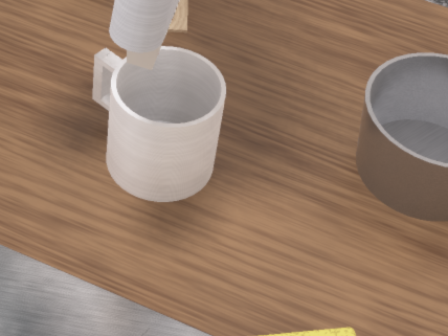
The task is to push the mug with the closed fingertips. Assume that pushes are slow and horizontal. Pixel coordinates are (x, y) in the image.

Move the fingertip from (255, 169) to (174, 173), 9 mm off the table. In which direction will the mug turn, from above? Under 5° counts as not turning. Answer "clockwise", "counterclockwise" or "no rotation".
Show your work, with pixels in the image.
In the image, it goes mostly left.
The center of mass is at (157, 126). Projected to the push's height, it's at (155, 147).
The push's line passes below the center of mass.
Pushing left, below the center of mass, turns it clockwise.
Answer: clockwise
